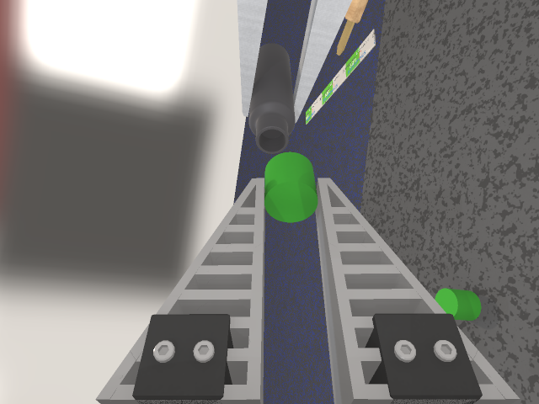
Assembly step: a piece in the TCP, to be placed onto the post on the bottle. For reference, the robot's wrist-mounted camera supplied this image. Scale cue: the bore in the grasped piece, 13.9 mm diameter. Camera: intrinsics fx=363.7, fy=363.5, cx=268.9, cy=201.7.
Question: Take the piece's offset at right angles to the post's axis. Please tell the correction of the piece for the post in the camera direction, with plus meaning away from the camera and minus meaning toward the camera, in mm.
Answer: -2 mm
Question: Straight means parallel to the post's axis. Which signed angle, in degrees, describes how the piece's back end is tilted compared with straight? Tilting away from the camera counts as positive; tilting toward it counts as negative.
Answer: -4°
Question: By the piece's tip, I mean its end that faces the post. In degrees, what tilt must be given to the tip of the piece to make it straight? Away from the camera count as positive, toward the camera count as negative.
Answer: -4°
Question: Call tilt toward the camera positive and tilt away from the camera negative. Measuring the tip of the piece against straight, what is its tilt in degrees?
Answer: -4°
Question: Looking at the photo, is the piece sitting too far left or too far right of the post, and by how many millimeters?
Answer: Too far right, 6 mm
